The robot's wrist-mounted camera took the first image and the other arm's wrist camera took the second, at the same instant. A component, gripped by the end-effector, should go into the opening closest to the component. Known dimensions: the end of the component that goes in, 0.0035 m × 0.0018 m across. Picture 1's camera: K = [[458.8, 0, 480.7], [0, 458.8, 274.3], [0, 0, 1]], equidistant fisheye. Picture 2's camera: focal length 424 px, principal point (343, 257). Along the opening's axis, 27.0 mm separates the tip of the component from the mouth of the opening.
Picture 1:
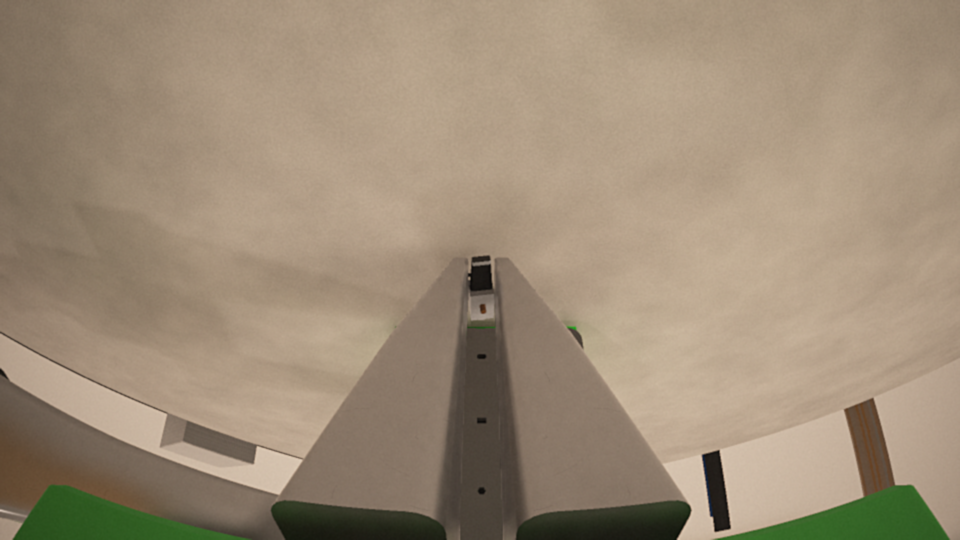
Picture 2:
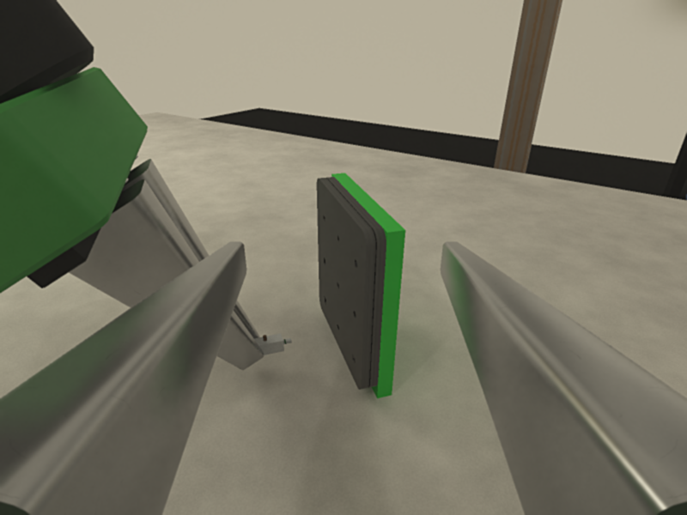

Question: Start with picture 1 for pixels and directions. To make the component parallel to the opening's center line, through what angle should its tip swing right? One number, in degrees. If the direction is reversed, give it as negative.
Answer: 0
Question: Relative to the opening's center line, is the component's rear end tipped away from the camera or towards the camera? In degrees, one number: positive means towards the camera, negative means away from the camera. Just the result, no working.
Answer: -1
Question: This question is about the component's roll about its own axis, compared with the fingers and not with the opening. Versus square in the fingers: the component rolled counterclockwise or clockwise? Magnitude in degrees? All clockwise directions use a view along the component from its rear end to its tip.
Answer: Unclear from this view: somewhere between 19° clockwise and 12° counterclockwise. A closer look or another angle would help.
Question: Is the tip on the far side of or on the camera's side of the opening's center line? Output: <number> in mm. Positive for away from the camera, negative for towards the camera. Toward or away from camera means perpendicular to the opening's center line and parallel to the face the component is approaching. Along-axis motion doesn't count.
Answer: 2.9
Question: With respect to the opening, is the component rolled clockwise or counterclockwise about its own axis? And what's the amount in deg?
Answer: Can't tell exactly from this view: probably between 13° clockwise and 18° counterclockwise. A closer look or another angle would help.
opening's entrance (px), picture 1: (481, 356)
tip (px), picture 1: (481, 318)
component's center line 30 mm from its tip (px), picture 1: (481, 269)
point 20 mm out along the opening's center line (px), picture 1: (481, 333)
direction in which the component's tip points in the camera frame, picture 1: [0.00, 0.58, 0.81]
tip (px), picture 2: (291, 340)
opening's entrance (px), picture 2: (338, 327)
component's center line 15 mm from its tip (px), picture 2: (263, 345)
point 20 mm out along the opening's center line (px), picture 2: (303, 333)
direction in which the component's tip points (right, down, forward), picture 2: [0.95, -0.14, 0.26]
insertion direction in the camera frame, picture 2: [0.95, -0.14, 0.27]
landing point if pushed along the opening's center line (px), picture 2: (338, 331)
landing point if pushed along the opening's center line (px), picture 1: (481, 350)
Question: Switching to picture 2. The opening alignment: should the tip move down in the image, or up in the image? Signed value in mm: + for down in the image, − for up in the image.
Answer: -2.3
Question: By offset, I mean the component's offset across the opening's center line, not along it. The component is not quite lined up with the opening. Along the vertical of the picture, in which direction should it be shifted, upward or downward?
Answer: Upward
